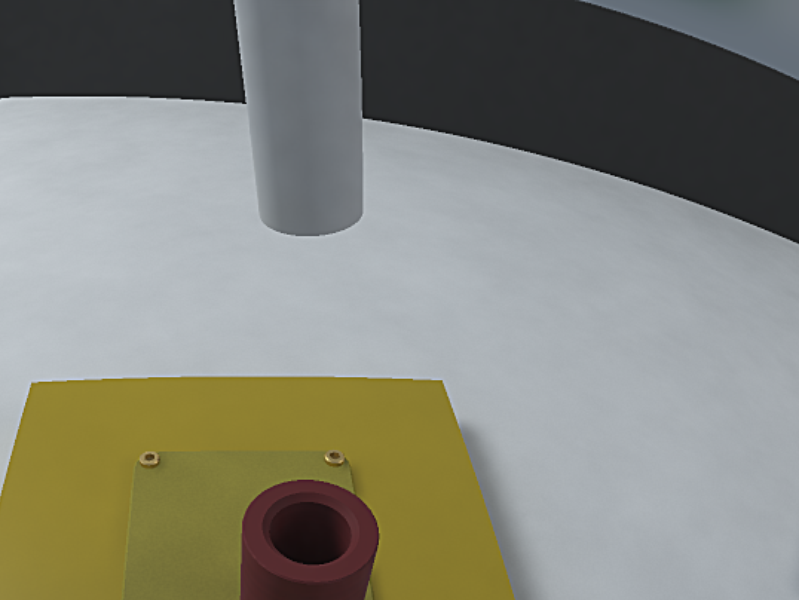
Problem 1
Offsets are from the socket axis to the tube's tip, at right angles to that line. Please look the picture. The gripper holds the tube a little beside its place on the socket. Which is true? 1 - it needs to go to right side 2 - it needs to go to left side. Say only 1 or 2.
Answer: 1

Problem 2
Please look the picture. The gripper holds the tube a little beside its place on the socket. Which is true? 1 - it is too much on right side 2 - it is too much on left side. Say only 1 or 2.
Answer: 2

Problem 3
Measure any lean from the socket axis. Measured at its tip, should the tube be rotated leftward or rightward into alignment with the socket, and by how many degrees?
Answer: Leftward, 7°

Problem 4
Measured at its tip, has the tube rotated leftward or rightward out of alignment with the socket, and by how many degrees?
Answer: Rightward, 7°

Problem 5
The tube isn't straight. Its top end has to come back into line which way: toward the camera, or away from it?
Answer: away

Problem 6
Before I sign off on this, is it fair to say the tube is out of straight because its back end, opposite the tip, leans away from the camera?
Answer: No

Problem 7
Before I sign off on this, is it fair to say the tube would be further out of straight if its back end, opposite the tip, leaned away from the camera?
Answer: No

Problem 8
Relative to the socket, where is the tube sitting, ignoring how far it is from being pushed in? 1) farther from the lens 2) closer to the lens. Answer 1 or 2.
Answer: 1

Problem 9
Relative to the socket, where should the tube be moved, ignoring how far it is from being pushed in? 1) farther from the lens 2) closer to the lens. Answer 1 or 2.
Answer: 2
